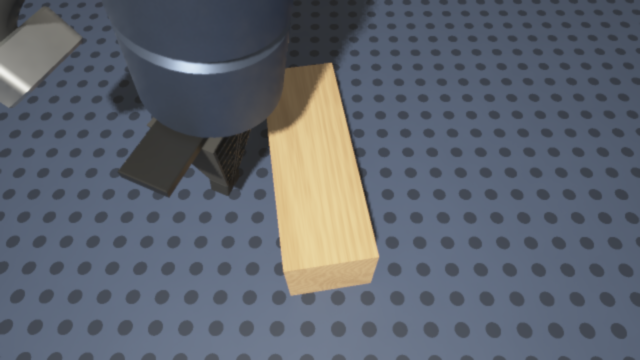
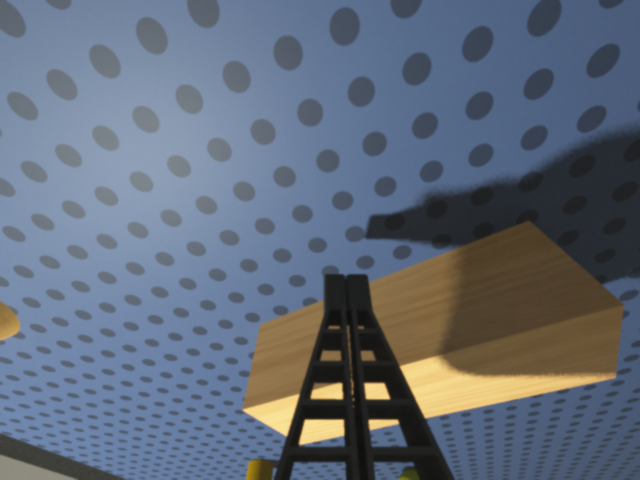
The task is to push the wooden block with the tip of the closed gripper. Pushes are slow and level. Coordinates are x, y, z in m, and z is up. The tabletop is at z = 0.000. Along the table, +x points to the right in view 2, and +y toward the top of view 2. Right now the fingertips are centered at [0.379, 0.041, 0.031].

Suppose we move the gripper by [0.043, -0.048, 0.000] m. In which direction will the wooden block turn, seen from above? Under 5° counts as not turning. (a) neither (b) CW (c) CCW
b
